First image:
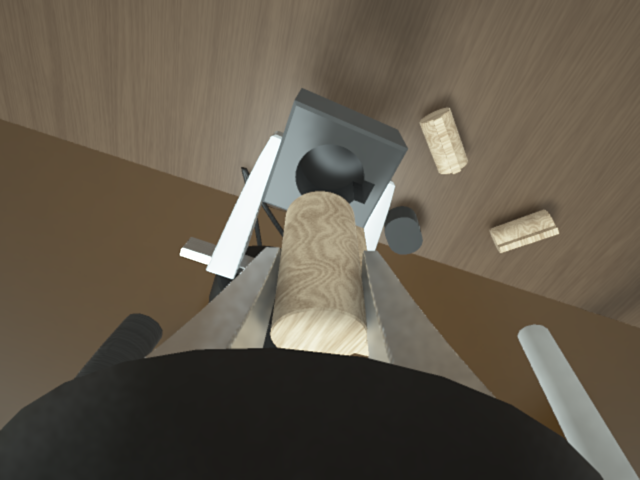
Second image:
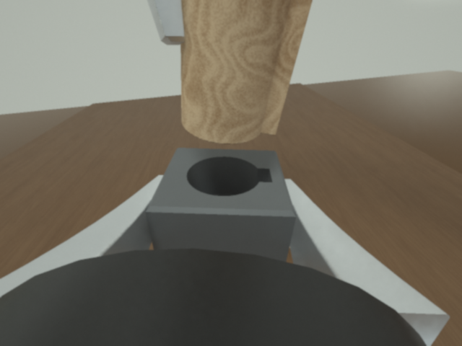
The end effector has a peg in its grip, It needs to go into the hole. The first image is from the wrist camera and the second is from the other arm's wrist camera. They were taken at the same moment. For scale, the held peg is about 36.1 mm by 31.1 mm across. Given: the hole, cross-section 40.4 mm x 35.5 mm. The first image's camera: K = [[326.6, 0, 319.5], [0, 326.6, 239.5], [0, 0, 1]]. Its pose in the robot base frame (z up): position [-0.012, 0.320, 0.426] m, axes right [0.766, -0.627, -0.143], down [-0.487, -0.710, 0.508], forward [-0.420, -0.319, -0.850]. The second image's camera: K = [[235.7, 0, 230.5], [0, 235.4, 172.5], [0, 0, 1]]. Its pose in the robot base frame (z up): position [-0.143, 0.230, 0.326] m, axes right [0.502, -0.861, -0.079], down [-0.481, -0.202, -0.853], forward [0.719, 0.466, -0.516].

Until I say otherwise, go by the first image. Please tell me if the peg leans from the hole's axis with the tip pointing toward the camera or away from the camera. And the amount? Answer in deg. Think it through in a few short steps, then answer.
Tip at (320, 219)
50 mm back along its center line: (319, 311)
If it were straight, that would be at (312, 296)
The difference has a component of 16.7 px away from the camera
At about 2.17 px/mm, that's 16.7 / 2.17 = 7.7 mm
Its tail end leans asin(7.7 / 50) = 9° that way, so its tip points toward the camera
Answer: toward, 9 deg

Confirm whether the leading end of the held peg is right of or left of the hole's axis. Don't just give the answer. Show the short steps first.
Tip at (320, 219), hole at (329, 178)
Gap along the axis ≈ 28.5 mm
Pushed straight in, it lands at (323, 192)
Its miss has a component of 5.5 px left
Scale that way ≈ 1.93 px/mm
Offset = 5.5 / 1.93 = 2.8 mm
Answer: left

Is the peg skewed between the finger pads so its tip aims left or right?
left

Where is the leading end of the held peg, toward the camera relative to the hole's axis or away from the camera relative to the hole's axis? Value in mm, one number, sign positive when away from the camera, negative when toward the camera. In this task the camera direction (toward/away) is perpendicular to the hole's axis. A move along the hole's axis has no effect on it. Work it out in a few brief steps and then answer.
The first image: tip at (320, 219), hole at (329, 178)
The second image: tip at (222, 123), hole at (223, 173)
Let g be the gap along the axis, d the offset away from the first image's camera, and s the offset to the right in the first image
s ≈ -2.8 mm
In the first image it looks 18.3 mm out along the axis: 0.39 g + 0.92 d + 0.02 s = 18.3
In the second image it looks 19.7 mm out along the axis: 0.85 g - 0.51 d + 0.14 s = 19.7
Solving: g = 28.4 mm, d = 7.9 mm
Answer: 7.9

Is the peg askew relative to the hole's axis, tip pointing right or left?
left

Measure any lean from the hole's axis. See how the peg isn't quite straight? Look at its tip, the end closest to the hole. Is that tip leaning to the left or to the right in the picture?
Left

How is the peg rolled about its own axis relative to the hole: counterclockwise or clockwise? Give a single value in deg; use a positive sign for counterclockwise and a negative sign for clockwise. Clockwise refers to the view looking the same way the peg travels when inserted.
-3
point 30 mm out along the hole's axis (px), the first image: (327, 206)
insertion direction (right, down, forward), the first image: [0.05, -0.55, 0.83]
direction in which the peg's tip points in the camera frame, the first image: [0.00, -0.68, 0.74]
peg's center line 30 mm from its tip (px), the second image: (231, 35)
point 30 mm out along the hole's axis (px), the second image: (224, 112)
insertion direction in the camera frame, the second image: [-0.02, 0.85, 0.53]
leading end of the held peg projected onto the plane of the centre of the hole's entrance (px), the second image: (222, 183)

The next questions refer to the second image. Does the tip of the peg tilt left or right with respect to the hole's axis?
left

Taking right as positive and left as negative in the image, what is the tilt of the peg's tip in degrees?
-5°
